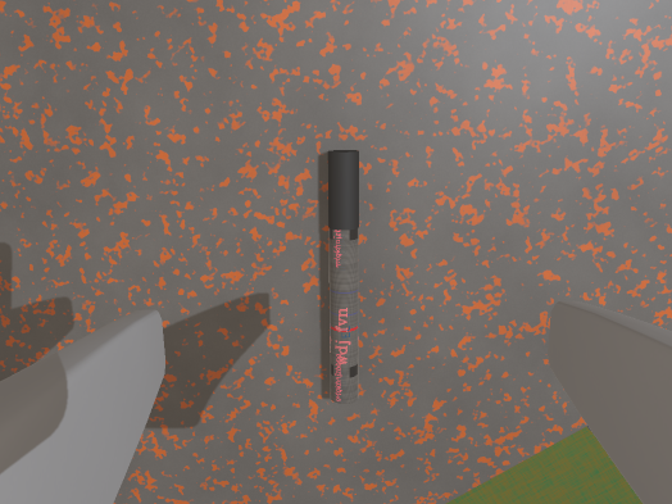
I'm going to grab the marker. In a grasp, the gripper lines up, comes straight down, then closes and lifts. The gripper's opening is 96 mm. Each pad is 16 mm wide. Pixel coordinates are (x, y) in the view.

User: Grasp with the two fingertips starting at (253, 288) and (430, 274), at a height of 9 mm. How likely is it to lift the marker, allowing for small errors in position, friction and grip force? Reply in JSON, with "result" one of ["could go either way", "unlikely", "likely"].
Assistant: {"result": "could go either way"}
